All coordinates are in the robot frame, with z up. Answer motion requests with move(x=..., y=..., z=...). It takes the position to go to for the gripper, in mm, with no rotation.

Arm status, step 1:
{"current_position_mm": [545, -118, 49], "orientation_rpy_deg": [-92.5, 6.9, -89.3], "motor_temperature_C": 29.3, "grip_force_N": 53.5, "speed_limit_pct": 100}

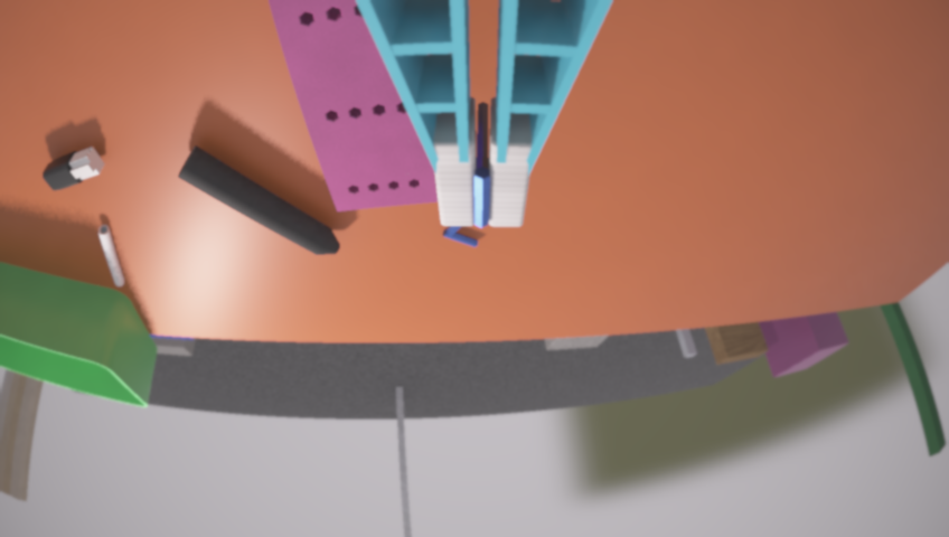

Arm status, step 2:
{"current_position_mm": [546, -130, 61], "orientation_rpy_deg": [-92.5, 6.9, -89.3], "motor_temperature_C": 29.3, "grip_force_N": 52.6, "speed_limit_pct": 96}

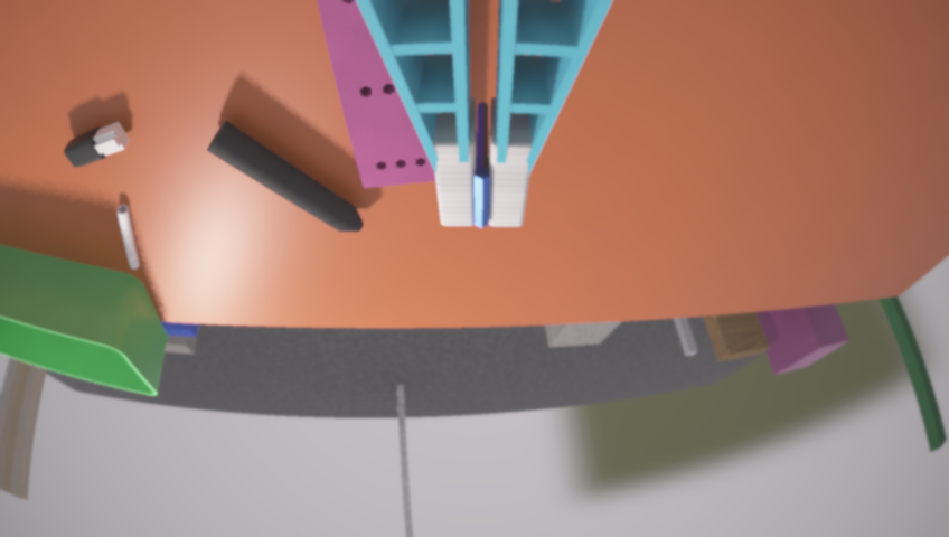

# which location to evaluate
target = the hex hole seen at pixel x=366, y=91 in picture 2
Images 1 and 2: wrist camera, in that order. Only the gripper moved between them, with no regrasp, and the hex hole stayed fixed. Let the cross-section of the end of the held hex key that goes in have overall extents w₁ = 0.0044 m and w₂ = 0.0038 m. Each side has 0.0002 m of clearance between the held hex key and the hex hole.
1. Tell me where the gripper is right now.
[546, -130, 61]
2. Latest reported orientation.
[-92.5, 6.9, -89.3]
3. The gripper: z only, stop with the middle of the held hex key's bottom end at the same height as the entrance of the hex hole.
move(x=546, y=-130, z=49)
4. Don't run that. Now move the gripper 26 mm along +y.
move(x=546, y=-104, z=61)
